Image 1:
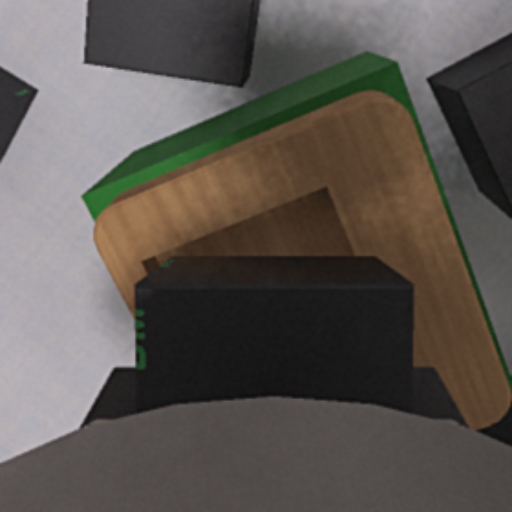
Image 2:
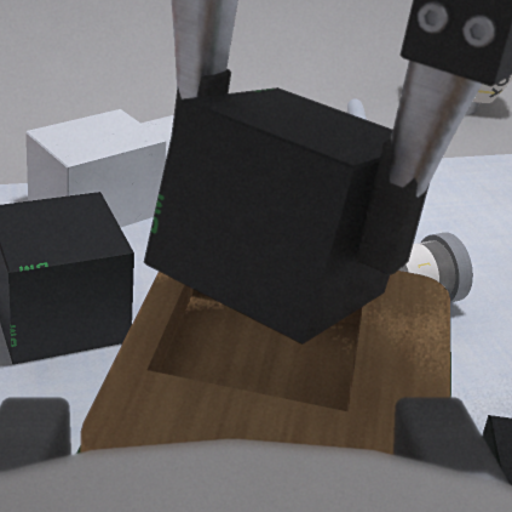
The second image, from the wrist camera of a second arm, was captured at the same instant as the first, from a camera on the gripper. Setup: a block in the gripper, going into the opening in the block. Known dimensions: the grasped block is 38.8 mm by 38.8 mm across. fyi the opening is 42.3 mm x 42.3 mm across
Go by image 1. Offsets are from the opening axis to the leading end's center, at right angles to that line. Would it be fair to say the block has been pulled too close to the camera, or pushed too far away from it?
pushed
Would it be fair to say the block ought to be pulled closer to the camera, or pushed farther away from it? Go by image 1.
pulled
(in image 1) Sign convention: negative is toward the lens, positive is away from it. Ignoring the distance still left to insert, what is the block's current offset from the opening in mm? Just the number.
2.3
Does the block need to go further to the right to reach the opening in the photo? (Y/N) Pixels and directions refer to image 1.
N
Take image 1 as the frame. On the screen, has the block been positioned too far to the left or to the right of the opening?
It has been positioned too far to the right.
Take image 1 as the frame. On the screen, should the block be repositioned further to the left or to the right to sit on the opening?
It should be repositioned further to the left.
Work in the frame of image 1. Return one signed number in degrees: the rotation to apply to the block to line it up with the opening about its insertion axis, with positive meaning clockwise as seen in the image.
-23
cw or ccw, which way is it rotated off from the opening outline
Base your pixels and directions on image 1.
cw
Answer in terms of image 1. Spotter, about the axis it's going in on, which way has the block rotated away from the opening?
Clockwise
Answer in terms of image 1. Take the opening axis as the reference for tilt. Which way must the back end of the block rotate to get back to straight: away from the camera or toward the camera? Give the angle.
Away from the camera, 14°
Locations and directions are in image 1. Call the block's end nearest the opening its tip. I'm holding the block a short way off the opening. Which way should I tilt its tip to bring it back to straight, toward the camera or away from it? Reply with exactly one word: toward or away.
toward
